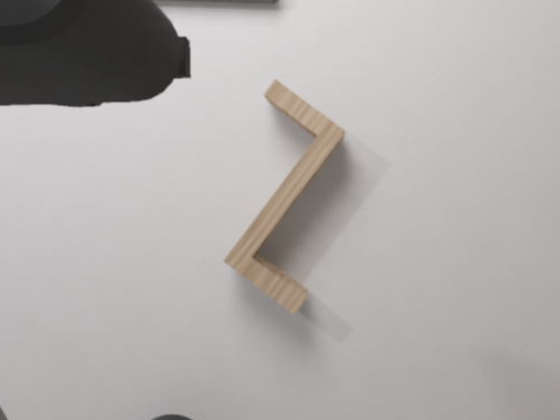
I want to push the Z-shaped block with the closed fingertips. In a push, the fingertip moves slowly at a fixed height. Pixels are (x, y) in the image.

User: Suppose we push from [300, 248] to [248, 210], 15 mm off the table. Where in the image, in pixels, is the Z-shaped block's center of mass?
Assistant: [286, 196]

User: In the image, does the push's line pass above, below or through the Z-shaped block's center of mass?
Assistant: Below it

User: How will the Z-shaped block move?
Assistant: It slides, and turns clockwise by about 25° (seen from above).
